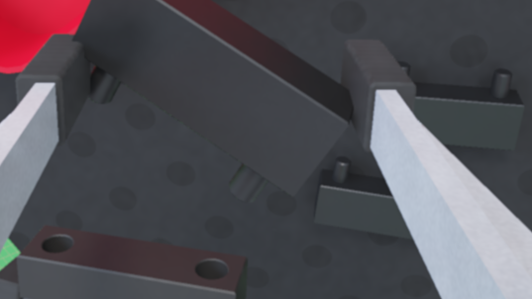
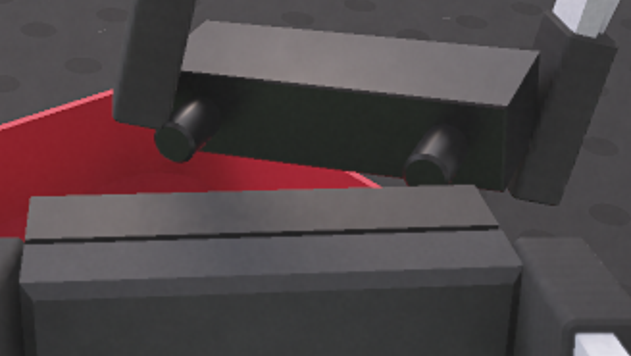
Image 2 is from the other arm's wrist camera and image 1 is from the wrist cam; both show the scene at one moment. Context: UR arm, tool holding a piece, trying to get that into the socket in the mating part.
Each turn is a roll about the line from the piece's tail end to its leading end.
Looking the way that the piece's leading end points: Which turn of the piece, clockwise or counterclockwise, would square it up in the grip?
counterclockwise

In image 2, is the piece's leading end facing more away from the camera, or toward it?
toward

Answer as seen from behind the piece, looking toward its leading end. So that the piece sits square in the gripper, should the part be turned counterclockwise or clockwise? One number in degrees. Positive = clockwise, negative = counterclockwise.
-20

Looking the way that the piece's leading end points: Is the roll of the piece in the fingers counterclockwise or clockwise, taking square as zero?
clockwise
